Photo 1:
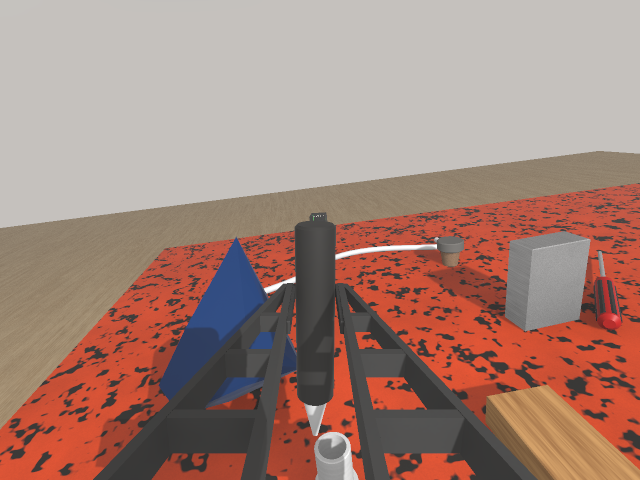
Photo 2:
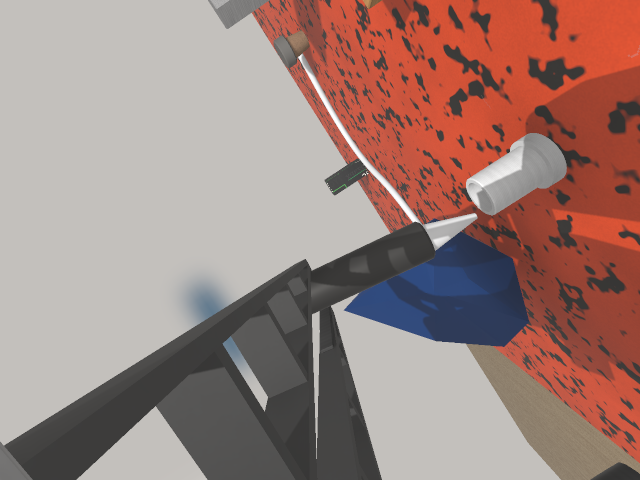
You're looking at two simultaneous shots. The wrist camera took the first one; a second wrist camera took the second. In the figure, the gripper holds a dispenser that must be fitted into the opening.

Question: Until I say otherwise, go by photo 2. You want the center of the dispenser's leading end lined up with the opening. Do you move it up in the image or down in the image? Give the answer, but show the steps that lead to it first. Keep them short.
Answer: Tip at (475, 215), opening at (479, 197)
Gap along the axis ≈ 2.5 mm
Pushed straight in, it lands at (481, 212)
Its miss has a component of 13.3 px down in the image
Scale that way ≈ 2.75 px/mm
Offset = 13.3 / 2.75 = 4.8 mm
Answer: up
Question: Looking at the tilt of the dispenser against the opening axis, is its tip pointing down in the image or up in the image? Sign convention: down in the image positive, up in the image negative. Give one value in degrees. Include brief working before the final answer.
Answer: Tip at (475, 215)
50 mm back along its center line: (356, 271)
If it were straight, that would be at (364, 286)
The difference has a component of 16.9 px up in the image
At about 2.6 px/mm, that's 16.9 / 2.6 = 6.5 mm
Its tail end leans asin(6.5 / 50) = 7° that way, so its tip points down in the image
Answer: 7
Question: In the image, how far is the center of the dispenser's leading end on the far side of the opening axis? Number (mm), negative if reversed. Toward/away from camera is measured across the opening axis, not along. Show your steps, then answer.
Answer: Photo 2: tip at (475, 215), opening at (479, 197)
Photo 1: tip at (315, 434), opening at (332, 446)
Let g be the gap along the axis, d the offset away from photo 2's camera, and s the offset downward in photo 2
s ≈ 4.8 mm
In photo 2 it looks 4.9 mm out along the axis: 0.93 g + 0.37 d - 0.01 s = 4.9
In photo 1 it looks 5.6 mm out along the axis: 0.66 g + 0.71 d - 0.23 s = 5.6
Solving: g = 2.5 mm, d = 7.1 mm
Answer: 7.1
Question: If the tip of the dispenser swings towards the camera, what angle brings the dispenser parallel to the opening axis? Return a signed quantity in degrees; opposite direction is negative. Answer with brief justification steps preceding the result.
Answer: If it were straight, the dispenser would be seen about 70° from end-on
It's seen about 72° from end-on
Its tail end leans 72 - 70 = 2° away from the camera, so its tip points towards the camera
Answer: -2
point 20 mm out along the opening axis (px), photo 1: (327, 409)
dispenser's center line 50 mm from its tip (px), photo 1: (315, 331)
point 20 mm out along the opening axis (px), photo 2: (432, 227)
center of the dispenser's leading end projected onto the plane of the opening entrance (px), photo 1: (315, 438)
